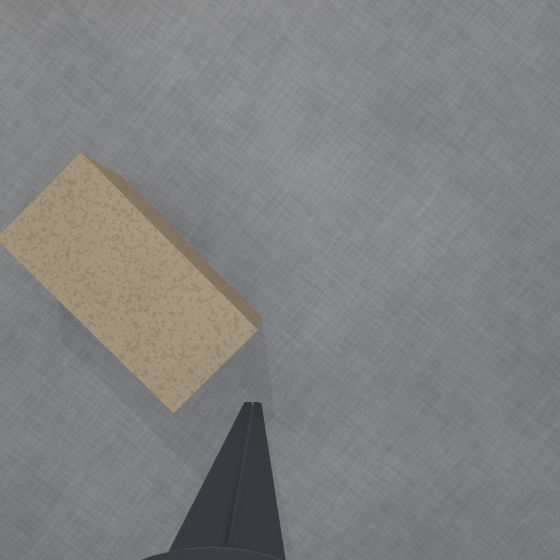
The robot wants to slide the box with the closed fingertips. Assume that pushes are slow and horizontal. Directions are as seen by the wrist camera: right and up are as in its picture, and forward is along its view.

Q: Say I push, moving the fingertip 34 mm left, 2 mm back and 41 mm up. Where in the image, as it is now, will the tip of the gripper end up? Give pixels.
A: (175, 320)

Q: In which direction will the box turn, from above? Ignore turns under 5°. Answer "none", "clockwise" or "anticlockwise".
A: none

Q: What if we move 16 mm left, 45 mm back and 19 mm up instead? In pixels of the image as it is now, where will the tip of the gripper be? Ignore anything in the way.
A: (188, 409)
